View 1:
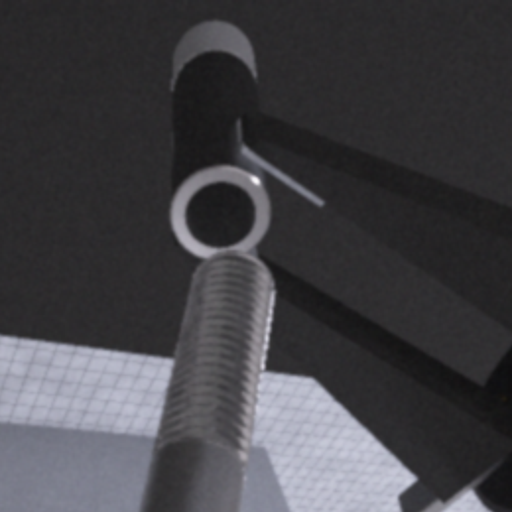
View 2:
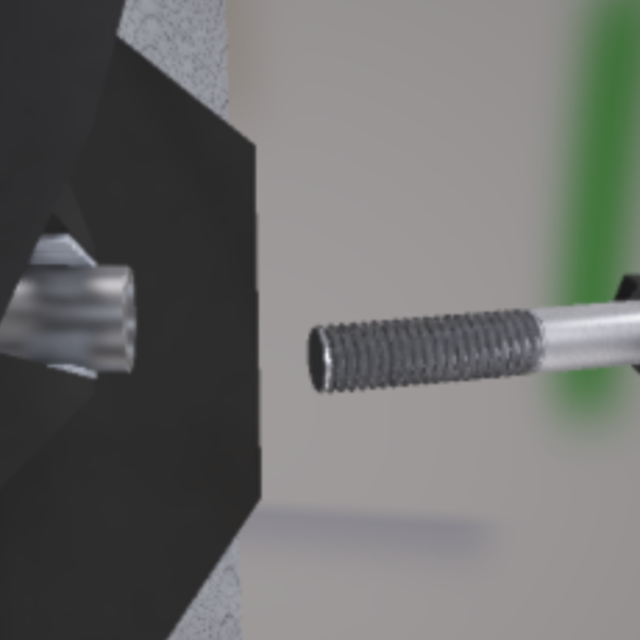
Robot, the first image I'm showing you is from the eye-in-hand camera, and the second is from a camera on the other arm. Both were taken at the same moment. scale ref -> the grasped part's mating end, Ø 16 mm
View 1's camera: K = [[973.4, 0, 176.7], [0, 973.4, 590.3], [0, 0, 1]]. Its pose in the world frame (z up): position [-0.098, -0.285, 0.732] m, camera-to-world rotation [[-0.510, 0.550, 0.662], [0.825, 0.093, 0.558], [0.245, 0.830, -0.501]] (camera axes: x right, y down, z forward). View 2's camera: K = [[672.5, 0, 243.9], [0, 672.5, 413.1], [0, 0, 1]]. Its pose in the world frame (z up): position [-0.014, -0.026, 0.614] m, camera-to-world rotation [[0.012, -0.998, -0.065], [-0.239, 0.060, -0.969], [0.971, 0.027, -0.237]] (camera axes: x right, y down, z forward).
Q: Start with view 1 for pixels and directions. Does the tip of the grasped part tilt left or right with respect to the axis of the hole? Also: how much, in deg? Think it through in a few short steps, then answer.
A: Tip at (233, 284)
50 mm back along its center line: (198, 467)
If it were straight, that would be at (244, 463)
The difference has a component of 45.7 px left
At about 6.28 px/mm, that's 45.7 / 6.28 = 7.3 mm
Its rear end leans asin(7.3 / 50) = 8° that way, so its tip points right
Final answer: 8° right
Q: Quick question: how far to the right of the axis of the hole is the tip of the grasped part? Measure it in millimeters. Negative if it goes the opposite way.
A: 2.1
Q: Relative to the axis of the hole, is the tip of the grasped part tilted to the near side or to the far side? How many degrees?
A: 1° to the near side
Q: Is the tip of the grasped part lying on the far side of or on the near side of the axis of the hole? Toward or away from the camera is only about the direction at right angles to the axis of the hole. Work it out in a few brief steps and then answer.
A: View 1: tip at (233, 284), hole at (220, 215)
View 2: tip at (315, 360), hole at (130, 319)
Let g be the gap along the axis, d the offset away from view 1's camera, and s the offset to the right in view 1
s ≈ 2.1 mm
In view 1 it looks 12.5 mm out along the axis: 0.49 g + 0.87 d - 0.01 s = 12.5
In view 2 it looks 41.2 mm out along the axis: 0.99 g - 0.06 d - 0.1 s = 41.2
Solving: g = 41.3 mm, d = -8.9 mm
Final answer: near side
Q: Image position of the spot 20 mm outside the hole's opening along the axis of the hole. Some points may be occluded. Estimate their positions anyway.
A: (222, 264)
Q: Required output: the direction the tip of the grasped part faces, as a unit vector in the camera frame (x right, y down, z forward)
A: [0.15, -0.78, 0.61]
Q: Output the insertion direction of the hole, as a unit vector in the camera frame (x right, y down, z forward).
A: [0.01, -0.77, 0.64]
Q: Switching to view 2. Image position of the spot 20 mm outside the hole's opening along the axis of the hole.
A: (222, 321)
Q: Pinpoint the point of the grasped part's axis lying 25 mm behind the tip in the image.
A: (420, 351)
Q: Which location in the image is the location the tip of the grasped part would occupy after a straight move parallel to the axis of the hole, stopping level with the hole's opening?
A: (132, 357)
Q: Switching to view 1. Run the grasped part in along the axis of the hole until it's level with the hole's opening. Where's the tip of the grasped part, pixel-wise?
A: (227, 178)
